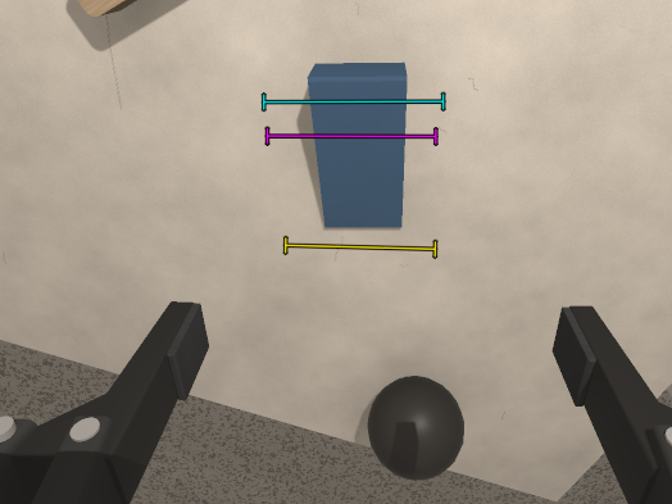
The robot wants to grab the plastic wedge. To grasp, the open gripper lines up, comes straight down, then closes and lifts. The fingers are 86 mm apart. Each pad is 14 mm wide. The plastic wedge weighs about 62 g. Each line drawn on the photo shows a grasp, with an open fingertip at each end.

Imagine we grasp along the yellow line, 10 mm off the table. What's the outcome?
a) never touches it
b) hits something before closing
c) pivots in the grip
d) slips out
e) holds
a
